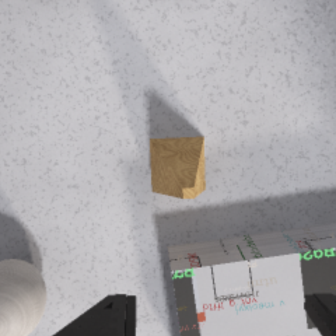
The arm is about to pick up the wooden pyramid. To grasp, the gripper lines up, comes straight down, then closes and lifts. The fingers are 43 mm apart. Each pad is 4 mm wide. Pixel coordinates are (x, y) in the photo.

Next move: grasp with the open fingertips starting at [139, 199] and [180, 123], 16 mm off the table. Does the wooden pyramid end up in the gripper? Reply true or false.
false
